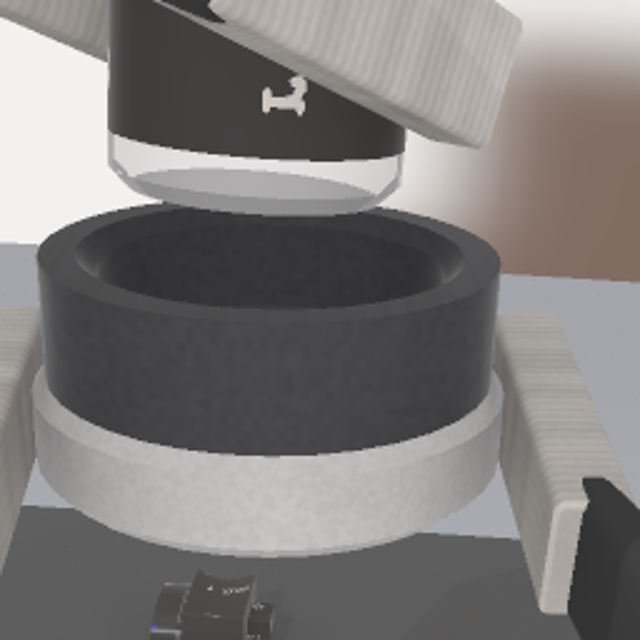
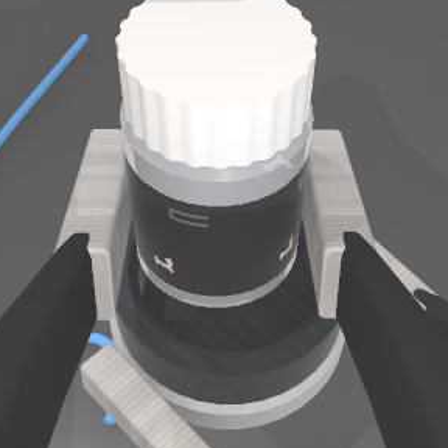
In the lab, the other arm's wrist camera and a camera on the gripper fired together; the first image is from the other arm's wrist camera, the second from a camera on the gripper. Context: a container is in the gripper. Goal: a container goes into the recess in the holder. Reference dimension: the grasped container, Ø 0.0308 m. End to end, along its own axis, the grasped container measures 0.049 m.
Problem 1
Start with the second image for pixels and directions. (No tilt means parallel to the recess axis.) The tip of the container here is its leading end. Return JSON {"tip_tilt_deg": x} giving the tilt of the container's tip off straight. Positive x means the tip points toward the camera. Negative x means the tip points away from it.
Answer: {"tip_tilt_deg": 4}
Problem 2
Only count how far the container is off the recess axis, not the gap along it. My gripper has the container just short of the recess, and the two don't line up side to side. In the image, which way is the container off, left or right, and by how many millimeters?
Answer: Left, 2.8 mm
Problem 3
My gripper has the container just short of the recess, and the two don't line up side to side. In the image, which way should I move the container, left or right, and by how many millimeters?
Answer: Right, 2.8 mm
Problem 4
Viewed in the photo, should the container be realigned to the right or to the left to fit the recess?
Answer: Right
